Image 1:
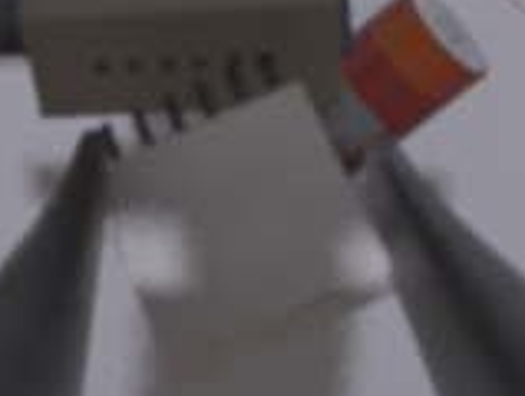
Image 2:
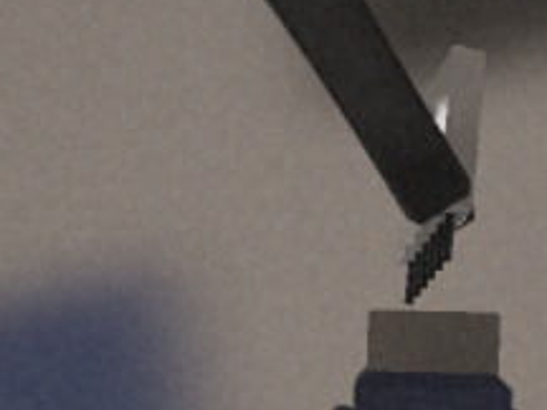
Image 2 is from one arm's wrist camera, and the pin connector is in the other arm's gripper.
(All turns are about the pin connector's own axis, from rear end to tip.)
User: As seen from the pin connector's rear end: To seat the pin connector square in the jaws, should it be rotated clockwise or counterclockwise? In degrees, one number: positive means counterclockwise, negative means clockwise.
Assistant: -18
